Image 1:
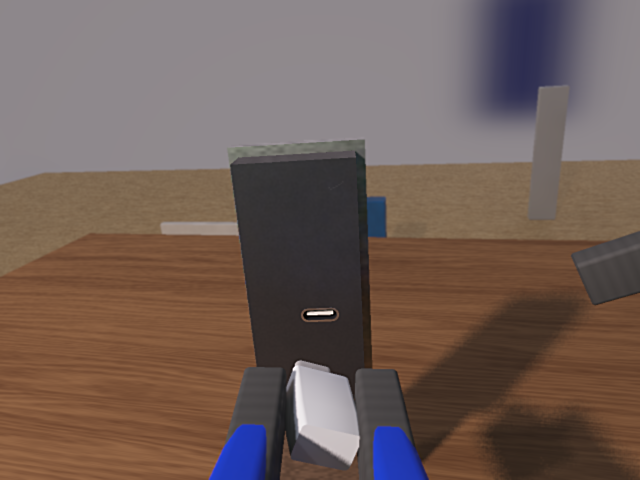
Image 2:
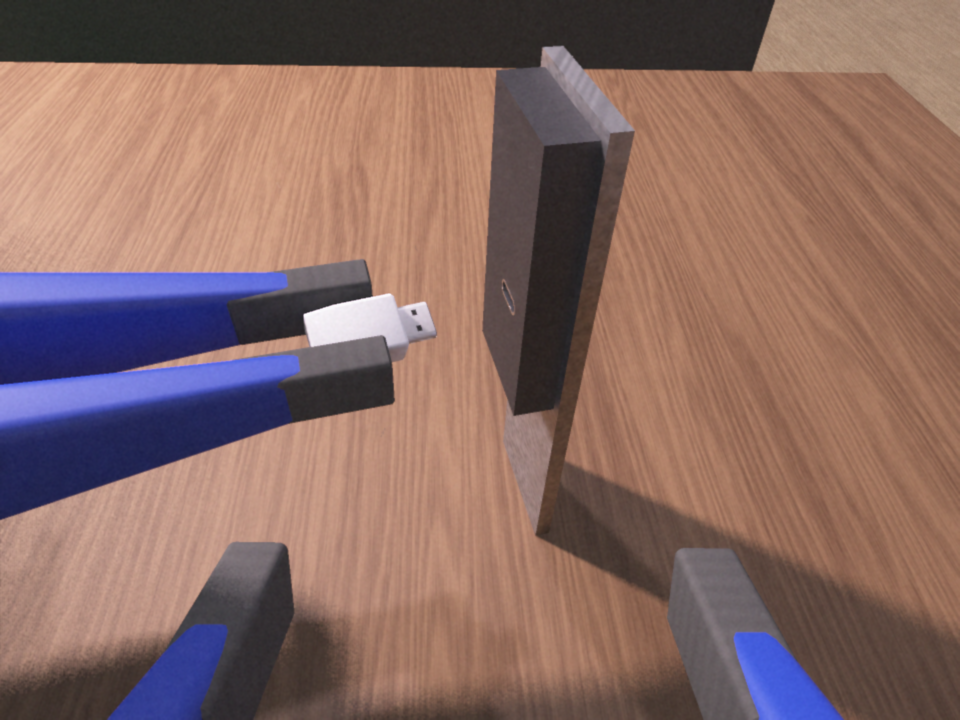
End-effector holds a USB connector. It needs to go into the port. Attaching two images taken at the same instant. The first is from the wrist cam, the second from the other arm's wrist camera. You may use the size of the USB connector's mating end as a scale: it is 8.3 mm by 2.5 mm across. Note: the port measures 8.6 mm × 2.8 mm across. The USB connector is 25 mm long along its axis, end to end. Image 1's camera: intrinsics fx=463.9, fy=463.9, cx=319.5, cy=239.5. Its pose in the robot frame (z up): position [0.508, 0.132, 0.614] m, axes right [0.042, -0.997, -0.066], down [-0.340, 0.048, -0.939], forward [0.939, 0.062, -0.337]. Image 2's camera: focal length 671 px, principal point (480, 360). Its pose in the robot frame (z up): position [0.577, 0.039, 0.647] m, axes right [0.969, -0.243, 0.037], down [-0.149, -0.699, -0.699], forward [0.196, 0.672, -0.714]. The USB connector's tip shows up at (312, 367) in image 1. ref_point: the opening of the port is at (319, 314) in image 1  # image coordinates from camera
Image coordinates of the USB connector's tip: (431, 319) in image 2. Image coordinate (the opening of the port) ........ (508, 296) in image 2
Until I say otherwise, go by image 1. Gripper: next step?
Swing the USB connector's tail end 8 deg left and 3 deg away from the camera, pivoting on its tip. Roll it 23 deg counterclockwise, as seen from its tail end. Move the USB connector 0.6 mm right and 4.6 mm towards the camera. Then slide it straight in.
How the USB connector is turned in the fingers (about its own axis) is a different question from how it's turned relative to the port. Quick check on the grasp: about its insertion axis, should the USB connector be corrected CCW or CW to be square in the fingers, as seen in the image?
CCW
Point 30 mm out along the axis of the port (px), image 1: (313, 391)
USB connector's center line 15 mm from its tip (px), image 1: (319, 410)
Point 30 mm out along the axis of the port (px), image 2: (363, 316)
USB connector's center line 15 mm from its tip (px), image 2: (360, 335)
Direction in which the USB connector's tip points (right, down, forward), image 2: [0.92, -0.23, 0.32]
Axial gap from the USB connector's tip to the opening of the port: 16.1 mm
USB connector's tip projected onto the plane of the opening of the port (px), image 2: (505, 309)
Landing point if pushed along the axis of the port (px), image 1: (316, 330)
